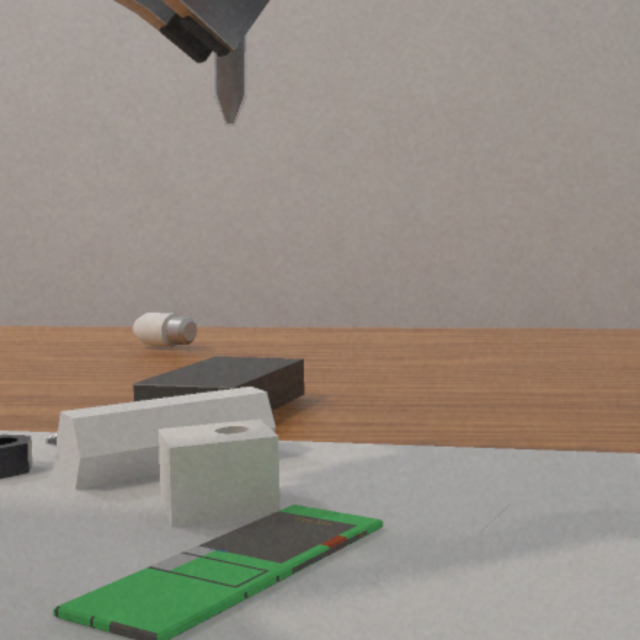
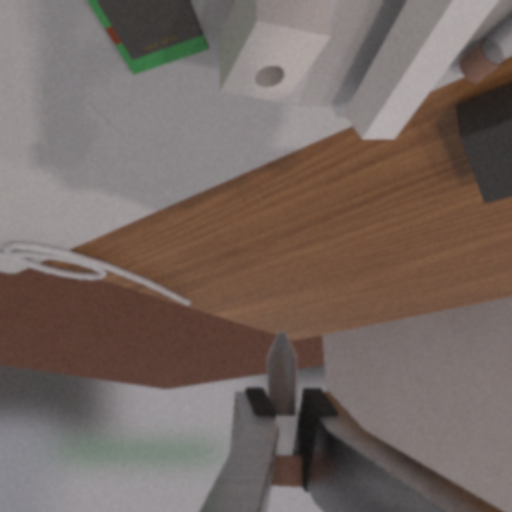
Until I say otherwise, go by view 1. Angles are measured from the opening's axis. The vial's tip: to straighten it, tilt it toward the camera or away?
Toward, by 2.4°.

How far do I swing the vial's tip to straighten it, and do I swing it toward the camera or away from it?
2.4°, toward the camera

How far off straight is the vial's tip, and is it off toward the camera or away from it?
2.4°, away from the camera

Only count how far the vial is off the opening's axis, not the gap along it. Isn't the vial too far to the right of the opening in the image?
Yes

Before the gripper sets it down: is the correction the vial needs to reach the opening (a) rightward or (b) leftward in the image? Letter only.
b

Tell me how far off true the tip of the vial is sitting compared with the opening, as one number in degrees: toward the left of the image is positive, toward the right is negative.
1.9°

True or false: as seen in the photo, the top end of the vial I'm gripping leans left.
False

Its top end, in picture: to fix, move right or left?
left
